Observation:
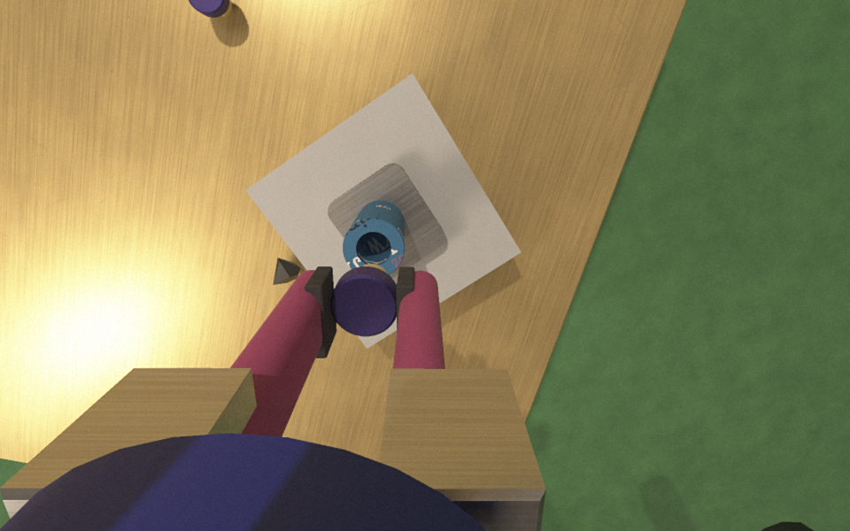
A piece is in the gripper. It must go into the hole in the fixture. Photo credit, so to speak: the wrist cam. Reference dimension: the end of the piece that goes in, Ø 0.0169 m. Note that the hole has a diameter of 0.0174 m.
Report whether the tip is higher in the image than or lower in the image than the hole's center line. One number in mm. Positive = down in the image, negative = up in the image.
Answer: 2.3

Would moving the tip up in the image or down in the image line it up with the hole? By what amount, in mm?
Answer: 2.3 mm up

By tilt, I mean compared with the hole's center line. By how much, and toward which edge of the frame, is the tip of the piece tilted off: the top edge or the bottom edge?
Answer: 4° toward the top edge
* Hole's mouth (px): [373, 249]
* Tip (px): [372, 279]
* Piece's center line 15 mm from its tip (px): [367, 293]
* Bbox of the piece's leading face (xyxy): [355, 263, 388, 294]
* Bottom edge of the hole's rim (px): [374, 265]
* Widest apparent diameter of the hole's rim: 36 px
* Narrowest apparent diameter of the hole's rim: 34 px
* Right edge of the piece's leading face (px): [388, 279]
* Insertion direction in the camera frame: [-0.04, -0.27, 0.96]
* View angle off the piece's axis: 22°

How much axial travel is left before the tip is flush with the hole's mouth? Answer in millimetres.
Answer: Can't tell exactly from nearly end-on: probably 33 to 56 mm. A look from the side would settle it.
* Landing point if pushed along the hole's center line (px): [378, 253]
